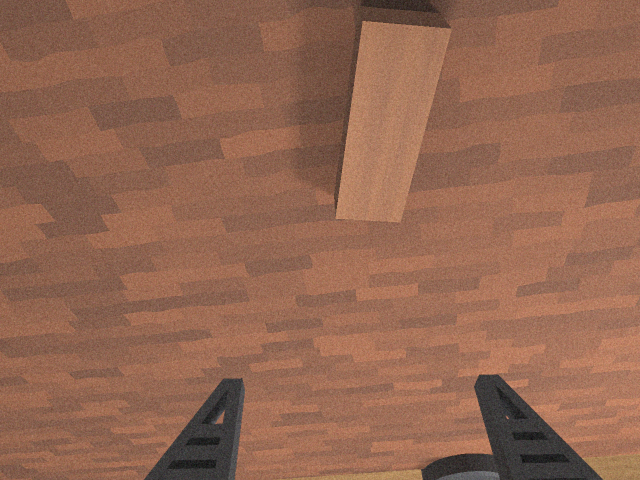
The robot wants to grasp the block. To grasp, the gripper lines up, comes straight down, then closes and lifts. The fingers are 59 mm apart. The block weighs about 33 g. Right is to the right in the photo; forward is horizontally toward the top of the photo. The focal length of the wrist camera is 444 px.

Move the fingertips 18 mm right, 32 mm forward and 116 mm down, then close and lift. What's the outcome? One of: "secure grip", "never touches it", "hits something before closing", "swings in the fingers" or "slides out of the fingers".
secure grip

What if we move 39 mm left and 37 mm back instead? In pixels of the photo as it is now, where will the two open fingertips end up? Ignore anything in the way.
(131, 449) and (322, 446)

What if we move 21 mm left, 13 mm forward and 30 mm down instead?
(177, 264) and (385, 261)

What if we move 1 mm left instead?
(239, 384) and (472, 380)

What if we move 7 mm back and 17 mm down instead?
(253, 343) and (454, 340)

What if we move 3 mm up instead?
(242, 396) and (480, 393)

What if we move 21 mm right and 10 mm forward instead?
(326, 360) and (573, 357)

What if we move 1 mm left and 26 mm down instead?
(250, 305) and (449, 302)

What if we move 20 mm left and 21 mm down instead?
(184, 318) and (388, 315)
